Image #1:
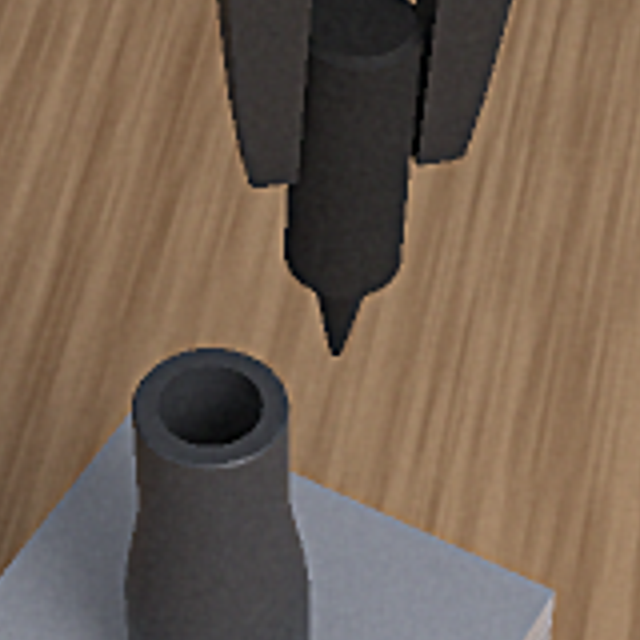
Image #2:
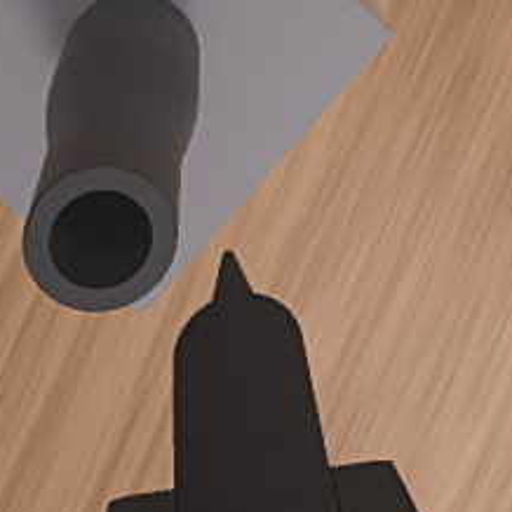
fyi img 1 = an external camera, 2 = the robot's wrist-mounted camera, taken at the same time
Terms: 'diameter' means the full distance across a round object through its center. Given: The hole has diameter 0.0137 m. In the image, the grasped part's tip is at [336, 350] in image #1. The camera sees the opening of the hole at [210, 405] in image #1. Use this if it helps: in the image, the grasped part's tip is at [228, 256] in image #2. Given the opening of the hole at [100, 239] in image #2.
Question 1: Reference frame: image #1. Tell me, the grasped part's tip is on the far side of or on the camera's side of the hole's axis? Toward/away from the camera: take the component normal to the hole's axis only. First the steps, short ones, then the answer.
Image #1: tip at [336, 350], hole at [210, 405]
Image #2: tip at [228, 256], hole at [100, 239]
Let g be the gap along the axis, d the offset away from image #1's camera, and s the offset to the right in image #1
s ≈ 16.3 mm
In image #1 it looks 6.6 mm out along the axis: 0.64 g + 0.77 d - 0.03 s = 6.6
In image #2 it looks 0.6 mm out along the axis: 0.53 g - 0.85 d + 0.04 s = 0.6
Solving: g = 6.3 mm, d = 4.0 mm
Final answer: Far side

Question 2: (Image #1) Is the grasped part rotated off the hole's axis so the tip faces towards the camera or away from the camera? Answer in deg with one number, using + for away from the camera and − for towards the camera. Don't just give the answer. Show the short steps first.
Tip at [336, 350]
50 mm back along its center line: [356, 61]
If it were straight, that would be at [341, 63]
The difference has a component of 2.0 px away from the camera
At about 6.12 px/mm, that's 2.0 / 6.12 = 0.3 mm
Its tail end leans asin(0.3 / 50) = 0° that way
Final answer: 0

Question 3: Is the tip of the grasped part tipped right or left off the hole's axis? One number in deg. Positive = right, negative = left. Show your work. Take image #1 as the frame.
Tip at [336, 350]
50 mm back along its center line: [356, 61]
If it were straight, that would be at [341, 63]
The difference has a component of 15.4 px right
At about 8.69 px/mm, that's 15.4 / 8.69 = 1.8 mm
Its tail end leans asin(1.8 / 50) = 2° that way, so its tip points left
Final answer: -2

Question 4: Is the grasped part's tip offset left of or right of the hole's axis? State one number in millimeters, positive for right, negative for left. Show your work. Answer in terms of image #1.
Tip at [336, 350], hole at [210, 405]
Gap along the axis ≈ 6.2 mm
Pushed straight in, it lands at [335, 382]
Its miss has a component of 125.1 px right
Scale that way ≈ 7.69 px/mm
Offset = 125.1 / 7.69 = 16.3 mm
Final answer: 16.3
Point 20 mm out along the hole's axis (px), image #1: [206, 301]
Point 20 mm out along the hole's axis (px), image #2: [83, 346]
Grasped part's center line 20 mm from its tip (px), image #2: [240, 369]
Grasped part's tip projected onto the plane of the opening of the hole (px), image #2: [226, 228]

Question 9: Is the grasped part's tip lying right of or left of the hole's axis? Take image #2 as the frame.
Right

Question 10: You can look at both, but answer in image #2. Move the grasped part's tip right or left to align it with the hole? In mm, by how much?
16.7 mm left
